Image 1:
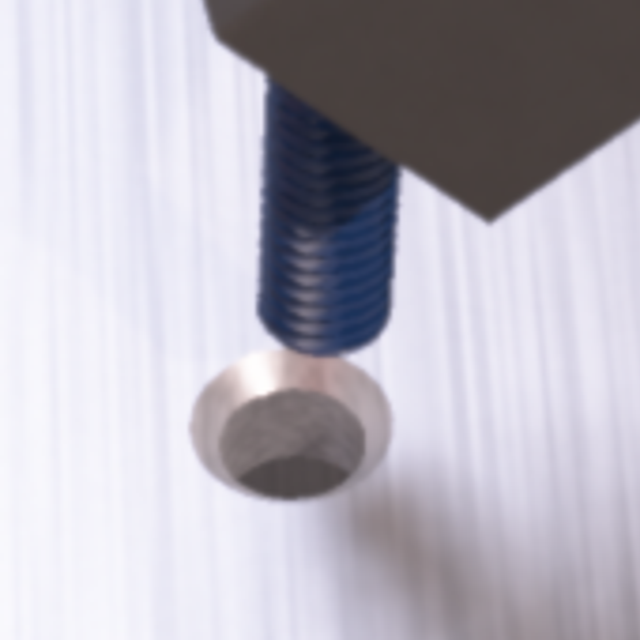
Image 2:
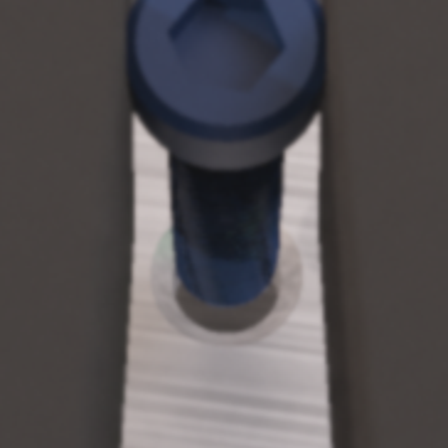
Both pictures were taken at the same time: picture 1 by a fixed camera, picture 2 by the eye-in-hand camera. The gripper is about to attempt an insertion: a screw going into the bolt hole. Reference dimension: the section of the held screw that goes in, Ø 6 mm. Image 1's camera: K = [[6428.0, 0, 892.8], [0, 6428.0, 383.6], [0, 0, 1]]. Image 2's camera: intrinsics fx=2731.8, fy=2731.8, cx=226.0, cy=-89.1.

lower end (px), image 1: x=324, y=310
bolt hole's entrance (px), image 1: x=291, y=425
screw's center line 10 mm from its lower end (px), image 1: x=332, y=149
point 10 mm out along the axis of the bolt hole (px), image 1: x=285, y=272
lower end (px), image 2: x=226, y=258
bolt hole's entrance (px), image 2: x=226, y=274
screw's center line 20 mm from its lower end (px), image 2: x=226, y=143
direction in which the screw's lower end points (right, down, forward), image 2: [0.00, 0.40, 0.92]
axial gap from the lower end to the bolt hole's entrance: 7 mm
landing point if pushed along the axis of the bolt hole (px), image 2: x=226, y=300
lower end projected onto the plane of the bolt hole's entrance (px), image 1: x=328, y=419
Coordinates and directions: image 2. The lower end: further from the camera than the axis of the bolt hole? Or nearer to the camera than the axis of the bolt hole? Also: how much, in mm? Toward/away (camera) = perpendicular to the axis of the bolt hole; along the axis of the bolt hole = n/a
2 mm nearer
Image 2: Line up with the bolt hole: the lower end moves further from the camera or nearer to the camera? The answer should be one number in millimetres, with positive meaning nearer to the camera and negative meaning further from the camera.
-2
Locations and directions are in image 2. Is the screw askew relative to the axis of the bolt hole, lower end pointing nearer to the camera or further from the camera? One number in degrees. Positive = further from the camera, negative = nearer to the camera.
+3
